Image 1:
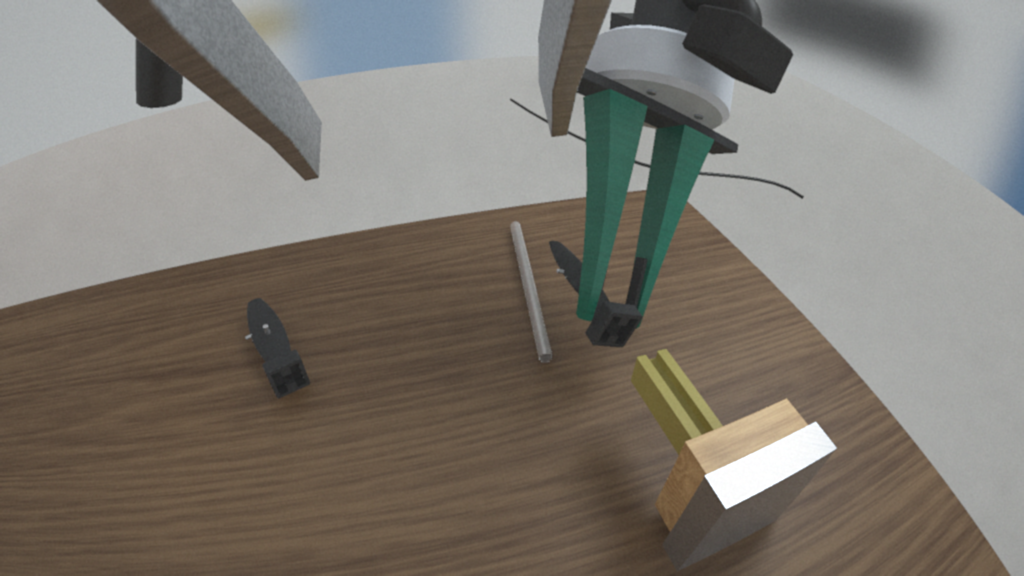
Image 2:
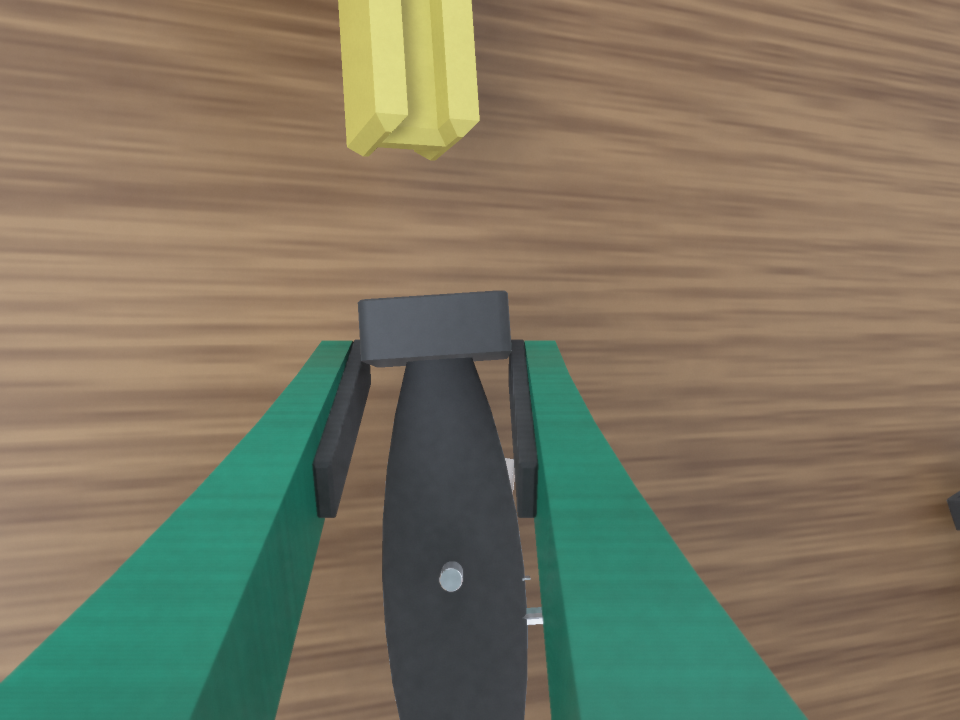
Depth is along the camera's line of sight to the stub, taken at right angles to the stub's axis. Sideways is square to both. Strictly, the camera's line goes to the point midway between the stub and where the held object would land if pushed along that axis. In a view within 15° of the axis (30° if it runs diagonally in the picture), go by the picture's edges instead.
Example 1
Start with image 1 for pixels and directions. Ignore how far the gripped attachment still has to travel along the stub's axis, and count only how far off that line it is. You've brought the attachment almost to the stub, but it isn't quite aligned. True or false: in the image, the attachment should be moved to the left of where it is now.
False
